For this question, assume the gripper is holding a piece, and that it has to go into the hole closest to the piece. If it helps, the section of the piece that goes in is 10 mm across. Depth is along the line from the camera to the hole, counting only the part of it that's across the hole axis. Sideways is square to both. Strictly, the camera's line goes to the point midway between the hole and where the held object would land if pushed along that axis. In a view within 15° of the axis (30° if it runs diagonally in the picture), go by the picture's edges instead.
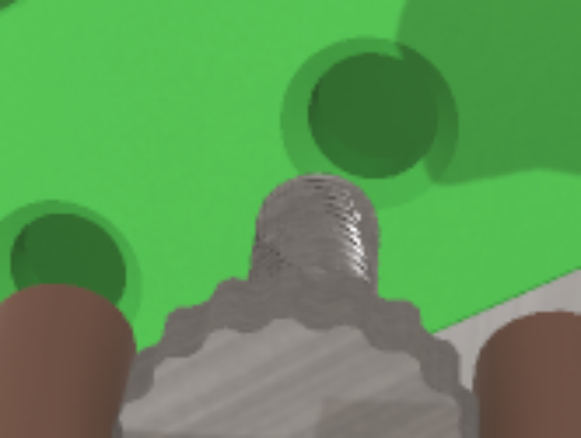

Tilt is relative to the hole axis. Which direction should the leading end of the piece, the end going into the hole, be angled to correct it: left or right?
right
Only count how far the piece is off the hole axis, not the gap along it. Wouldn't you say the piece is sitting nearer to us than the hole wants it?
No
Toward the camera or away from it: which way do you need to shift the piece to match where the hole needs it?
Toward
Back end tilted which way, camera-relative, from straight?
Toward the camera.
